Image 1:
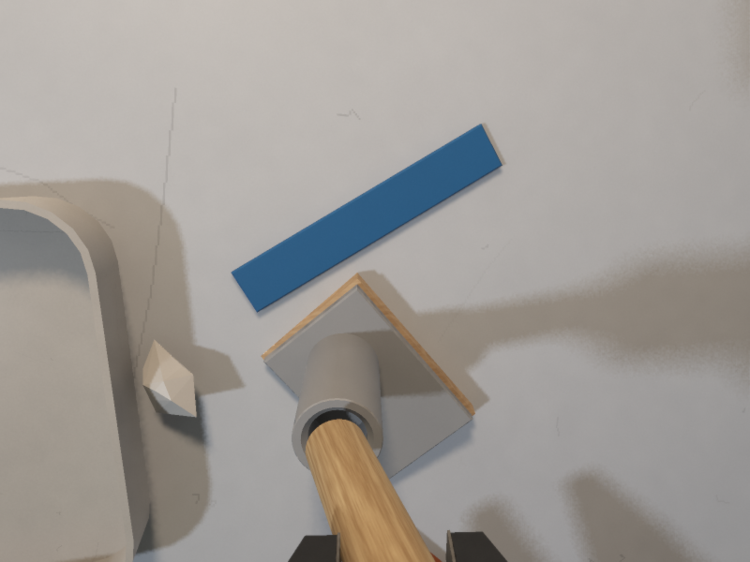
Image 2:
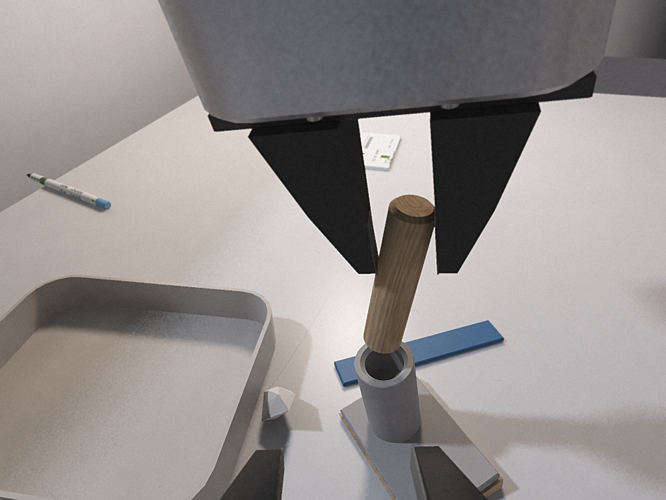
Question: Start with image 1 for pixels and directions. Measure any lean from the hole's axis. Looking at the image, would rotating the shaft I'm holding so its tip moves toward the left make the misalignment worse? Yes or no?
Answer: Yes

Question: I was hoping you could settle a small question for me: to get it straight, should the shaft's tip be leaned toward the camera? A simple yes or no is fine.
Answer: Yes

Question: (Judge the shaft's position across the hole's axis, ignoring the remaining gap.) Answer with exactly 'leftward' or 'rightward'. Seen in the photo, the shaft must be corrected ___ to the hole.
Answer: rightward

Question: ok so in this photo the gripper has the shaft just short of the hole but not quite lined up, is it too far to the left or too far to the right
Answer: too far to the left

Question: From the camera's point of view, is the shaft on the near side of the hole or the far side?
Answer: The near side.
